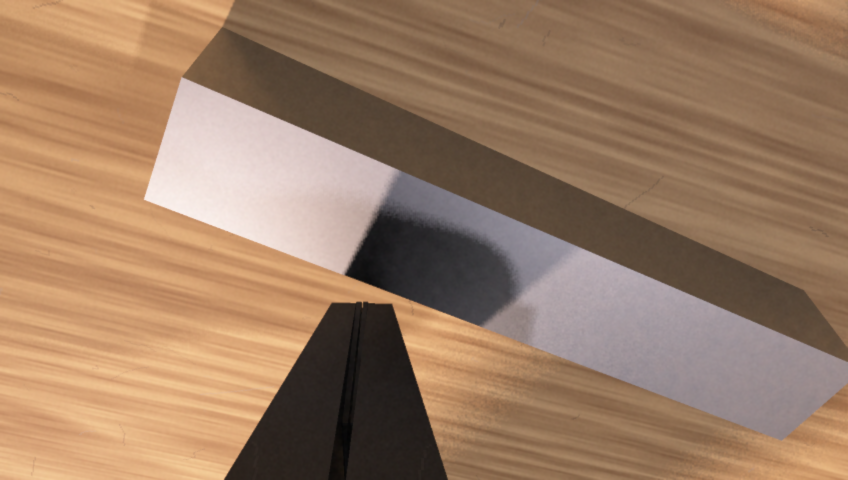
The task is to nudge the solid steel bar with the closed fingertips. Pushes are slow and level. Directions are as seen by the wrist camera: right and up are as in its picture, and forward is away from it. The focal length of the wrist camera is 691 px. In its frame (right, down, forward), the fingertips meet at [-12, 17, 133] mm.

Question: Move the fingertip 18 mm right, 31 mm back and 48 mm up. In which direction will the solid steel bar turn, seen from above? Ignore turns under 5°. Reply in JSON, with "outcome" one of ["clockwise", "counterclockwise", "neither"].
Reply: {"outcome": "clockwise"}

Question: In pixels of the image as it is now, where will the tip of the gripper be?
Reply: [467, 32]

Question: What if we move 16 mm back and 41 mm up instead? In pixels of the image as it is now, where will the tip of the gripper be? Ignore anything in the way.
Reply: [354, 97]

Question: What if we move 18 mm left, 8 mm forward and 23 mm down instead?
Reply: [277, 437]

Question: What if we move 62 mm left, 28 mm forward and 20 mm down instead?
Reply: [108, 397]
